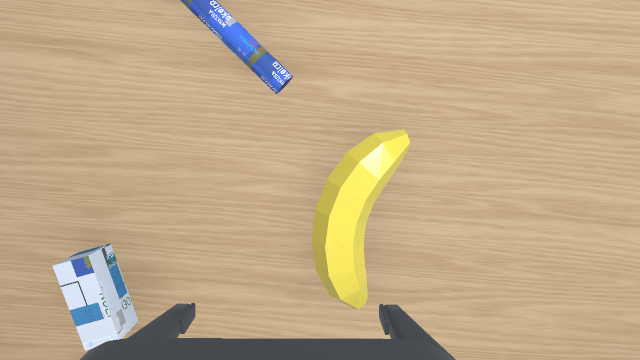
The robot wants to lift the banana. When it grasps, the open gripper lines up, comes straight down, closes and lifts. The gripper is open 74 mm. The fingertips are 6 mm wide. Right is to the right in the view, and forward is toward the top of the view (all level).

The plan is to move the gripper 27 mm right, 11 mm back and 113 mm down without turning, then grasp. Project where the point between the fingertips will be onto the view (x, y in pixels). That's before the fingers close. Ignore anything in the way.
[337, 250]

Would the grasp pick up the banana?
Yes.
